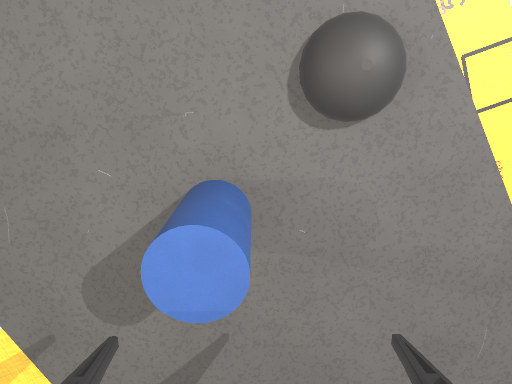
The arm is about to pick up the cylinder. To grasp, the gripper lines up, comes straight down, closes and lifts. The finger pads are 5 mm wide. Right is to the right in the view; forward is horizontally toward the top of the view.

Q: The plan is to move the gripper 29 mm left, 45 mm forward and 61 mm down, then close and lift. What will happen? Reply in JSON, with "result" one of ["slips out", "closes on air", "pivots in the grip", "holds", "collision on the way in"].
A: {"result": "slips out"}
